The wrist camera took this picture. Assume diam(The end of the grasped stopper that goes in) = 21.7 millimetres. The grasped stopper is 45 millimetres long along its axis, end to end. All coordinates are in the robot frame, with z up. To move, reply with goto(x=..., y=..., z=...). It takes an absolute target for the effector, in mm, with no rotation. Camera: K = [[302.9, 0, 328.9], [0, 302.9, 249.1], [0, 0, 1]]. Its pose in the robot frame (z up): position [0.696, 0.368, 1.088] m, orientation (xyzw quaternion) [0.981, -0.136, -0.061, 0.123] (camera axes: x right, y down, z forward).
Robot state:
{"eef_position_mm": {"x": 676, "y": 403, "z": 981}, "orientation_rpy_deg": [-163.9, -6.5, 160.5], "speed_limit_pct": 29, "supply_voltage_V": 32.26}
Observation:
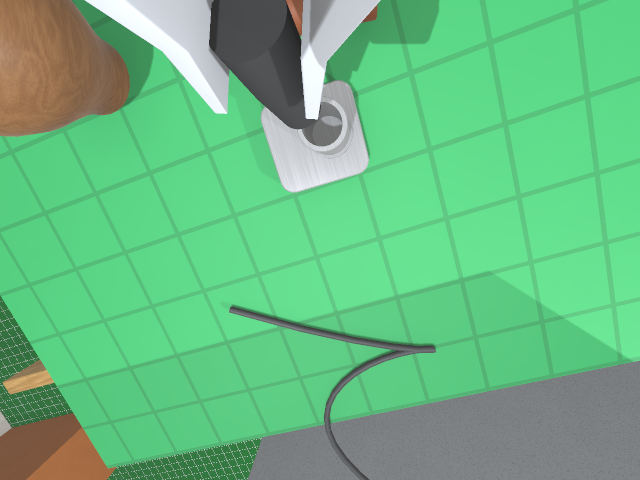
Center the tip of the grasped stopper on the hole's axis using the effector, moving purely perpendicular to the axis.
goto(x=679, y=402, z=981)
